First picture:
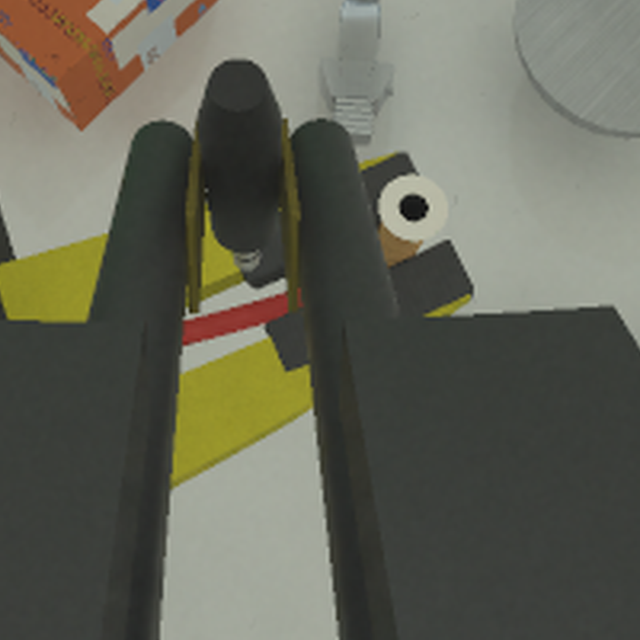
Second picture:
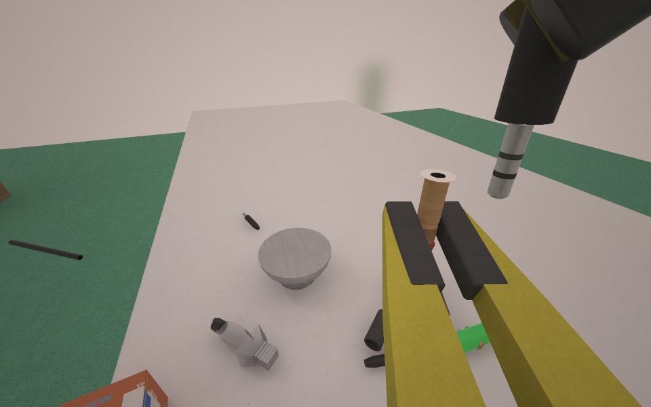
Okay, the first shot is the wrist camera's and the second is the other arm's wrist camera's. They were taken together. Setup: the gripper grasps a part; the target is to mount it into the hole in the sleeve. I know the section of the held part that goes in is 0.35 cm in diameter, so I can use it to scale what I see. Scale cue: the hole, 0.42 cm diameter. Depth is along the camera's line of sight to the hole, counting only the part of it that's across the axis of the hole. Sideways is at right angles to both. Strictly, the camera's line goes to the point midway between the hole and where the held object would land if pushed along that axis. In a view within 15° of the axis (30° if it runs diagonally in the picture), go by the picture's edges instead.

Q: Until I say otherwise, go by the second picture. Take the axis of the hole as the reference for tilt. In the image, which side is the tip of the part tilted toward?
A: Right

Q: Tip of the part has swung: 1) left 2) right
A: 2

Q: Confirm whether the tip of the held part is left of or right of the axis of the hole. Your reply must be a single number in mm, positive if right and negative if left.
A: 13

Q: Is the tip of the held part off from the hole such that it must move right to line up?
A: No

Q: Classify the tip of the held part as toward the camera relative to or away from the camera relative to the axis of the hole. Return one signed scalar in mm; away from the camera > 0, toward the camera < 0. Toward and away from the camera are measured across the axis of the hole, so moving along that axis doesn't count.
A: -22

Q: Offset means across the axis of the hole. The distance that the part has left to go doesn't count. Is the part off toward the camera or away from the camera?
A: toward the camera

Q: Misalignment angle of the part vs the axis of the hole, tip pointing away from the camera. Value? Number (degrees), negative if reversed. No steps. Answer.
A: 1
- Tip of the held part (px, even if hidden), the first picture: [246, 259]
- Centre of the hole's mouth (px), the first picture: [413, 207]
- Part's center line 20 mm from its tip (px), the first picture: [243, 203]
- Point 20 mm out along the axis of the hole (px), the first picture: [438, 152]
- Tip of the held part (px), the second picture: [496, 196]
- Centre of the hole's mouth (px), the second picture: [438, 175]
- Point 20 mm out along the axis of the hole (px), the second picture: [455, 101]
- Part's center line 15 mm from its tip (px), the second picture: [524, 113]
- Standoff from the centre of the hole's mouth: 6 mm
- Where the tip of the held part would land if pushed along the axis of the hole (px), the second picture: [486, 223]
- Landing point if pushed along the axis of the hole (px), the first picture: [246, 272]

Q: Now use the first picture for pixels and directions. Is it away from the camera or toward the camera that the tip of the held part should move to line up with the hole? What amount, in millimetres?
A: Away, 15 mm
